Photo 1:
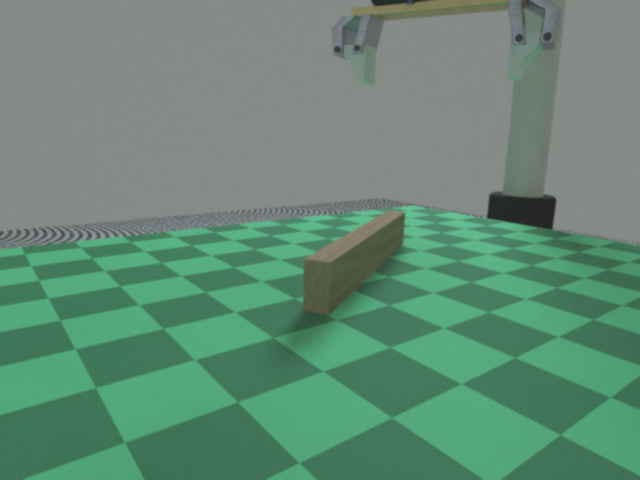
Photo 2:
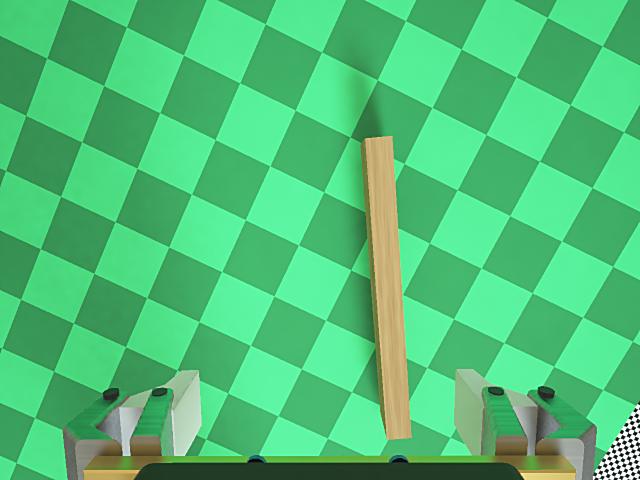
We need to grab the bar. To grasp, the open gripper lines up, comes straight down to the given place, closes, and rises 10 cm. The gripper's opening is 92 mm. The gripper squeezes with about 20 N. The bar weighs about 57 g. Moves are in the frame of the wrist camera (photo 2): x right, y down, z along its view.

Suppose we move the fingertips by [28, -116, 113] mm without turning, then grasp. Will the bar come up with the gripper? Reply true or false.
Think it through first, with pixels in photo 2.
Open fingertips: [296, 150] and [438, 148]
Their height above the table: 8 mm
Way in: clear.
The fingers overlap it by 23 mm from their tips.
Width at the pads: 17 mm
Once gripped, the pads press on it about 5° from head-on.
Weight: about 57 g
Center of mass: [385, 289], 91 mm horizontally from the middle of where it's gripped
The pads can hold that.
Answer: true
